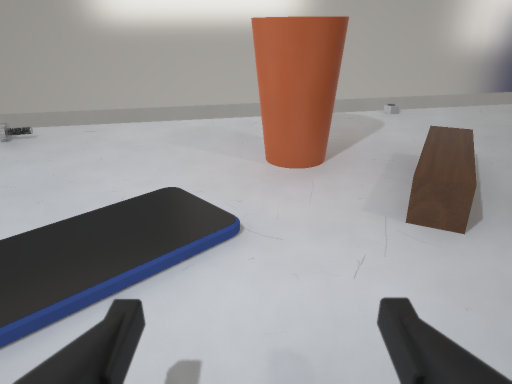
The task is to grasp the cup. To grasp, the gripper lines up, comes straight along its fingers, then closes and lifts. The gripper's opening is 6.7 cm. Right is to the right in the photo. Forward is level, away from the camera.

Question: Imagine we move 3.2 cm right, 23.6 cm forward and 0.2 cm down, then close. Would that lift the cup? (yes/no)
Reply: yes
